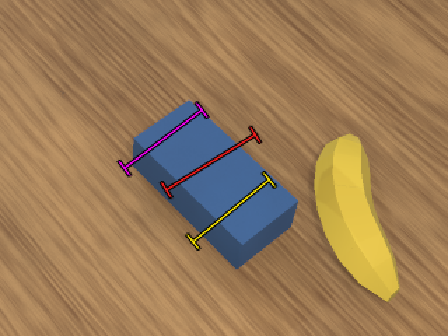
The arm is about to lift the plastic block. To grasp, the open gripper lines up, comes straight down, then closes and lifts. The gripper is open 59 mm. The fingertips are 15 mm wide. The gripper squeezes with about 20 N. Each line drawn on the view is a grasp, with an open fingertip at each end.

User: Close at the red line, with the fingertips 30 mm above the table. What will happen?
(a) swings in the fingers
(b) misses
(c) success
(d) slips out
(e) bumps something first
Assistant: b
